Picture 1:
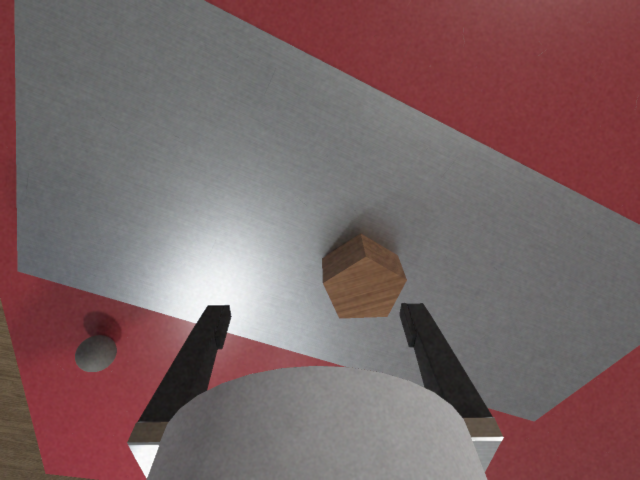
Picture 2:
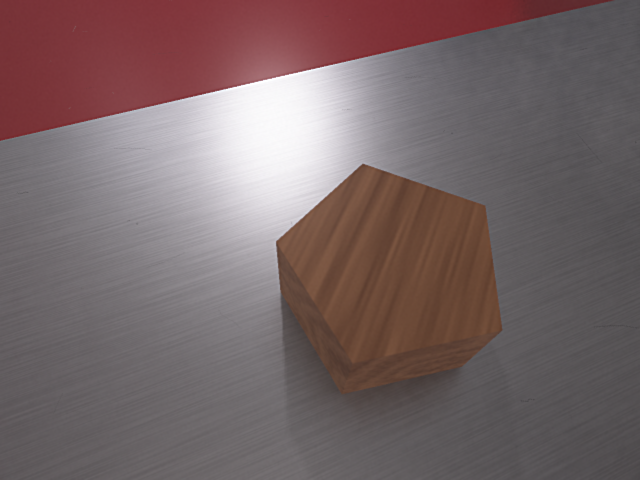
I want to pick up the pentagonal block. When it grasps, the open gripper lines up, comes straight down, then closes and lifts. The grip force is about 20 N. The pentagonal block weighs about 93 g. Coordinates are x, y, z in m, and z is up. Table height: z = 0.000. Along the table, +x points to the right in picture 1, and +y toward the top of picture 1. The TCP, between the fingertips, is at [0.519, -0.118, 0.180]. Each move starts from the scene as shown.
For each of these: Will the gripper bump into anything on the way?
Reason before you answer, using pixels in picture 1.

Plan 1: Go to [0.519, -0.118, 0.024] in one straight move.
Path of the gripper's tip: [315, 309] to [314, 172]
Height above the table: 0.180 m to 0.024 m
Nothing is in the way.
Answer: No

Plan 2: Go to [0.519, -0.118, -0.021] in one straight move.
Path of the gripper's tip: [315, 309] to [314, 154]
Height above the table: 0.180 m to -0.021 m
After 0.180 m, a finger hits the table at [355, 158].
Answer: Yes

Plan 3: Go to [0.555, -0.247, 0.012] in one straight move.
Path of the gripper's tip: [315, 309] to [350, 286]
Height above the table: 0.180 m to 0.012 m
After 0.179 m, a finger hits the pentagonal block at [386, 285].
Answer: Yes

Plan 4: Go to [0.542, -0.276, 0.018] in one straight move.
Path of the gripper's tip: [315, 309] to [338, 312]
Height above the table: 0.180 m to 0.018 m
After 0.198 m, a finger hits the pentagonal block at [373, 309].
Answer: Yes
